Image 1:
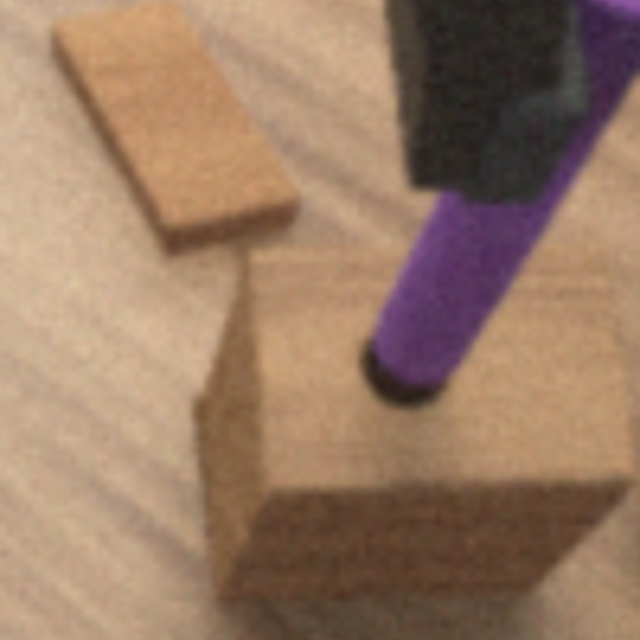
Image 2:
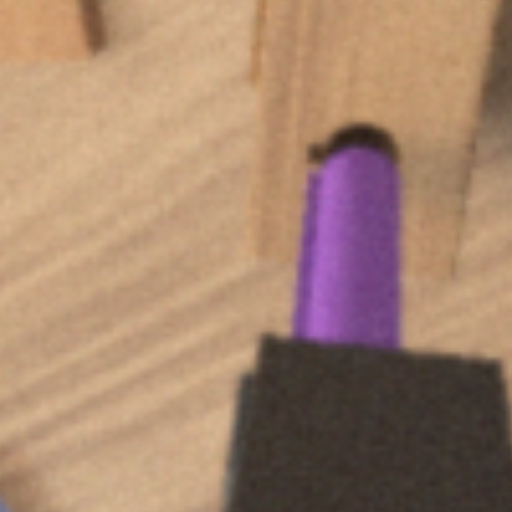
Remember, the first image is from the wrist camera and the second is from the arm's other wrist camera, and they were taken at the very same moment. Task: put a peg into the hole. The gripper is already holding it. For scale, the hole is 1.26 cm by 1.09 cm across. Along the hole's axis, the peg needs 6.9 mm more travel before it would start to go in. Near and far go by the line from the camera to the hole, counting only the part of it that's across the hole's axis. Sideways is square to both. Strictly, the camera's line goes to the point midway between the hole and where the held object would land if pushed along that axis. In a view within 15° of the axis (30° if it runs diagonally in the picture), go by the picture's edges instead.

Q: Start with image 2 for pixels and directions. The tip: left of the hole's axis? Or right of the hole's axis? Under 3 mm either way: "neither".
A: neither
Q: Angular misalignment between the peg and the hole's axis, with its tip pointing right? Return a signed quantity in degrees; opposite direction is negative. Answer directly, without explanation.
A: 0
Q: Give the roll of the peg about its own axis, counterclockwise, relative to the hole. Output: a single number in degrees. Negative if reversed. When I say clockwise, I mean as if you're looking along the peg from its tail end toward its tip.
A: 0
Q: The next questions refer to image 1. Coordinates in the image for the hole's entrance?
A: (407, 363)
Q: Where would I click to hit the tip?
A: (420, 340)
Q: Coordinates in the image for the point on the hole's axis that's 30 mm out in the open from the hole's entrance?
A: (467, 253)
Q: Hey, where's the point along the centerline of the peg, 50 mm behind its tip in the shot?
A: (538, 126)
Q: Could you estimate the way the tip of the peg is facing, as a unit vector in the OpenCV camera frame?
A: [-0.01, 0.39, 0.92]
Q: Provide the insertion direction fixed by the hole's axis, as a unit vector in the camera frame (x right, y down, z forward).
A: [-0.01, 0.39, 0.92]
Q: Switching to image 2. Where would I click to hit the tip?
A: (360, 184)
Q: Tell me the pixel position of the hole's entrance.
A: (361, 160)
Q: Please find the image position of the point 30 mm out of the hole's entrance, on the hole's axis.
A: (356, 275)
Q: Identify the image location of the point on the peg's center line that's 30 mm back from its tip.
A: (355, 305)
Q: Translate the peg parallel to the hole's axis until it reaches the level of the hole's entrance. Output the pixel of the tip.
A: (362, 160)
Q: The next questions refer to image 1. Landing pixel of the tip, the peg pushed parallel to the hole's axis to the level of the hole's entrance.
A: (407, 363)
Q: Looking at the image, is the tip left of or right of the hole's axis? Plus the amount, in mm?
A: 0.0 mm
